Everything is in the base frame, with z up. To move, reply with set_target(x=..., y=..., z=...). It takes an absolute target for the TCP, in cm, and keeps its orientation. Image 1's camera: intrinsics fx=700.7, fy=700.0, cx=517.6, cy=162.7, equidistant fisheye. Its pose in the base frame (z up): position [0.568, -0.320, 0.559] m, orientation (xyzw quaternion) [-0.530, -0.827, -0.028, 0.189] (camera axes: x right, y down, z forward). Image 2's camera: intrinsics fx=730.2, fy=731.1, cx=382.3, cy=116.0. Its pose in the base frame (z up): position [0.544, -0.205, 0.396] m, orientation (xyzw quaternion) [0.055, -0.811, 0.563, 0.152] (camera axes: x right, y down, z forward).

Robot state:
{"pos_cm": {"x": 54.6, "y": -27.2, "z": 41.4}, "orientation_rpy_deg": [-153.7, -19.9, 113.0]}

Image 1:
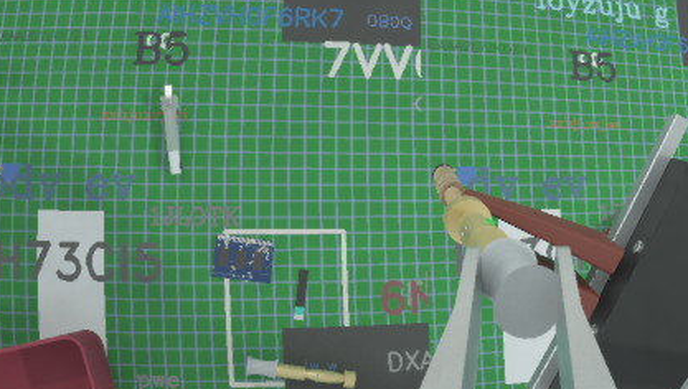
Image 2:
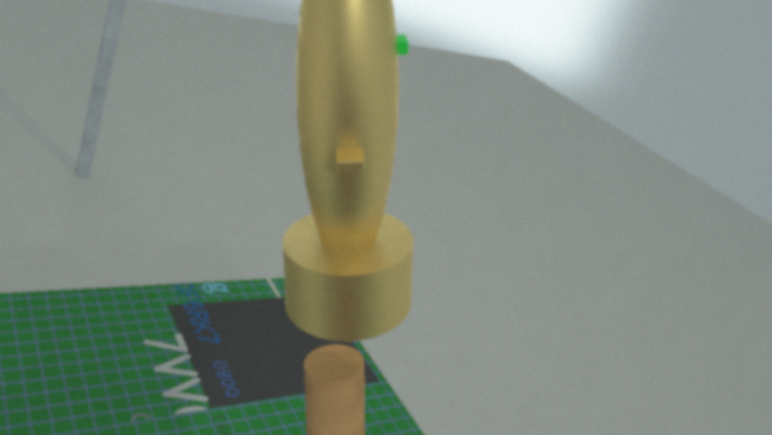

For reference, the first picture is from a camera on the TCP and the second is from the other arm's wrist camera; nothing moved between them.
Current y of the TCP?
-27.2
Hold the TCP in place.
set_target(x=54.6, y=-27.2, z=41.4)
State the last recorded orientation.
[-153.7, -19.9, 113.0]
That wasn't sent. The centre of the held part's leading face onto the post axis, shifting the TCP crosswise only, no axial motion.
set_target(x=54.8, y=-27.1, z=41.4)
